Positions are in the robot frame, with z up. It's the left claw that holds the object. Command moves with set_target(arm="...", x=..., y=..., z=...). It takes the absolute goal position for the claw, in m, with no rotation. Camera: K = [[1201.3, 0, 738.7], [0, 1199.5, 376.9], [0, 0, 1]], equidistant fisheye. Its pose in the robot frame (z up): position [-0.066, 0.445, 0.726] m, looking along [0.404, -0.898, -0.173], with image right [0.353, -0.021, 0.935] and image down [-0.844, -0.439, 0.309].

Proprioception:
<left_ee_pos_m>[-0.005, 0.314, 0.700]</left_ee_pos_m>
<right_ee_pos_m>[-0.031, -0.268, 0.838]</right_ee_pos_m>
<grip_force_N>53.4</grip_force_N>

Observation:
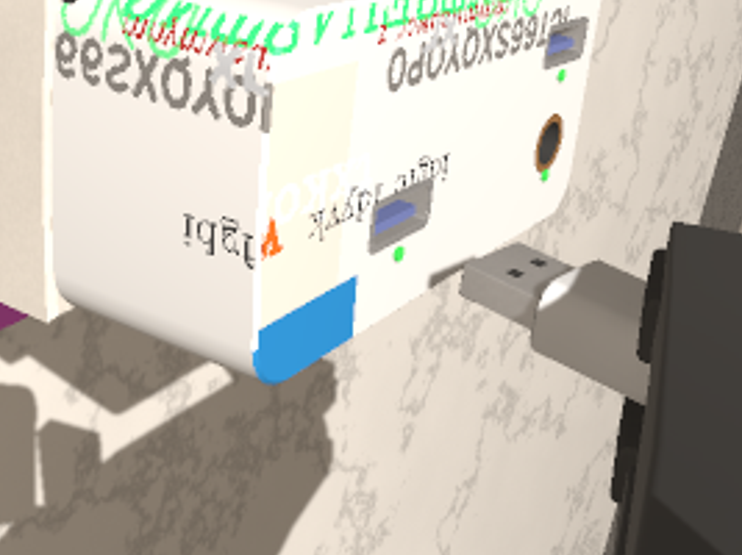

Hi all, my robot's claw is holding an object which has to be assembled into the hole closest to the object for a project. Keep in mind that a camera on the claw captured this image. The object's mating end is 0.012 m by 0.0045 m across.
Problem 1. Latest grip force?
53.4 N
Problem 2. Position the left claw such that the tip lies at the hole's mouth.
set_target(arm="left", x=-0.007, y=0.325, z=0.691)
